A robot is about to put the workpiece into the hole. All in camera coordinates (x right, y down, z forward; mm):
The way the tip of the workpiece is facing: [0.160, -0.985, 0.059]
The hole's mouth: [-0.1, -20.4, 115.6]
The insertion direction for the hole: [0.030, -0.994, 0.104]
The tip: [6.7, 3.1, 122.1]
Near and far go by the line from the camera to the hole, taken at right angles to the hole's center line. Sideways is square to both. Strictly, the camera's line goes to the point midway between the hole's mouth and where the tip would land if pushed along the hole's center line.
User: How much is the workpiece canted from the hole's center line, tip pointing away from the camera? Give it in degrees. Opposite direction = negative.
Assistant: -2
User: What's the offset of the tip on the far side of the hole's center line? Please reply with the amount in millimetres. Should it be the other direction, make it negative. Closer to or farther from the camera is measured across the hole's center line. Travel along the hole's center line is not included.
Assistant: 9
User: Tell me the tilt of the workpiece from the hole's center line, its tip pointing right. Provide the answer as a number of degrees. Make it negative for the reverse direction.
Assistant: 8
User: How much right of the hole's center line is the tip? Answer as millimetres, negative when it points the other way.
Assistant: 7
